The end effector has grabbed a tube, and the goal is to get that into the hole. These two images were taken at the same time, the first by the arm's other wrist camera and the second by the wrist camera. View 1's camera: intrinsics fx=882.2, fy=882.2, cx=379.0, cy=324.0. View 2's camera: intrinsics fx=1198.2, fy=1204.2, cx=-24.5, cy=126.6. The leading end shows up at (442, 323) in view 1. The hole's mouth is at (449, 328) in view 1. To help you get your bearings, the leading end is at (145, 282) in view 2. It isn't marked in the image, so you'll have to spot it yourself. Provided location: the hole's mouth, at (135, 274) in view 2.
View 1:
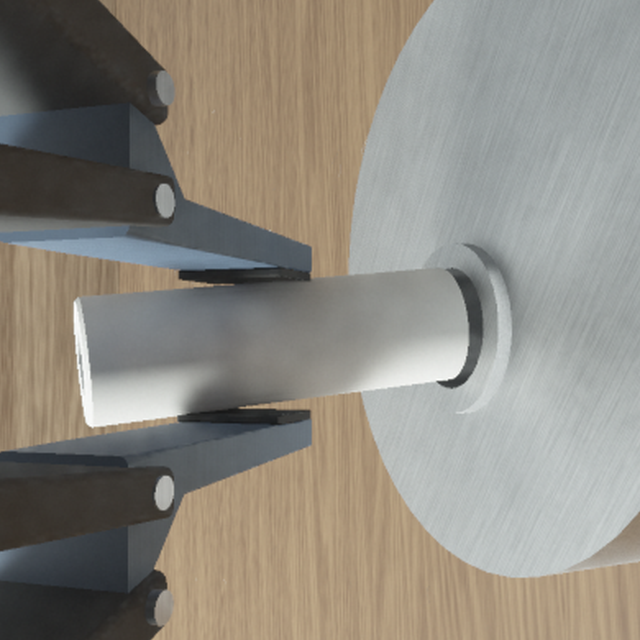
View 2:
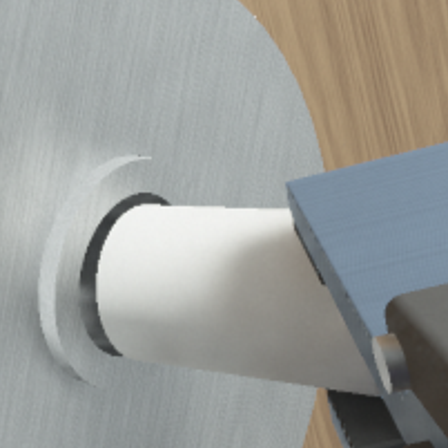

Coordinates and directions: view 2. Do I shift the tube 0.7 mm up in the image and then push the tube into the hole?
No. Swing the tube's back end 8 degrees down in the image, pivoting on its leading end. Then make that move, and push it straight in.
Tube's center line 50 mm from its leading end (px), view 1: (208, 348)
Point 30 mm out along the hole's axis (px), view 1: (320, 327)
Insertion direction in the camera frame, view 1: [0.89, 0.01, 0.46]
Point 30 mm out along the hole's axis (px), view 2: (303, 320)
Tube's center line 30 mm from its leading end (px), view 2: (321, 298)
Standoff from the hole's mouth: 1.8 mm
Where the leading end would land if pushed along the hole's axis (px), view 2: (136, 279)
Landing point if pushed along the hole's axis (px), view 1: (449, 323)

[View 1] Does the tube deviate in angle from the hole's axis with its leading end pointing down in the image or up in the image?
Up

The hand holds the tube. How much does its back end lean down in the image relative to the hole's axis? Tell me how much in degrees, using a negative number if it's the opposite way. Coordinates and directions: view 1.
6
